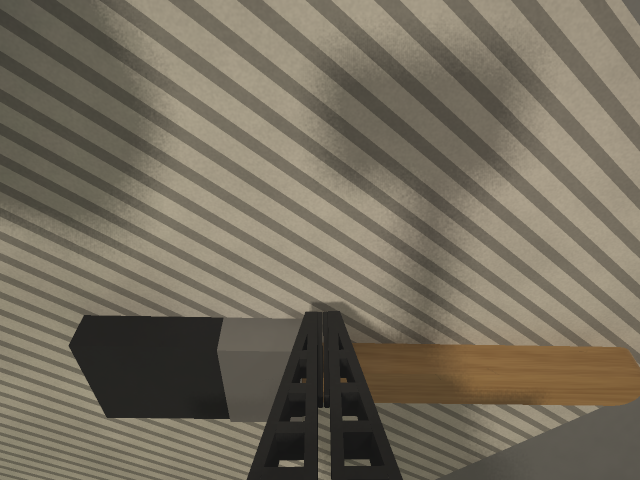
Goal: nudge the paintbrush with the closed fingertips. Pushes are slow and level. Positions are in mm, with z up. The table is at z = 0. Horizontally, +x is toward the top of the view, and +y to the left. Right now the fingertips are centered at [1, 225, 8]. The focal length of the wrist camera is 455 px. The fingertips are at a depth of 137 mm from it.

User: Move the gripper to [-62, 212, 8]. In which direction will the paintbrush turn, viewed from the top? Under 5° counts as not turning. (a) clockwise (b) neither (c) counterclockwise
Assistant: a
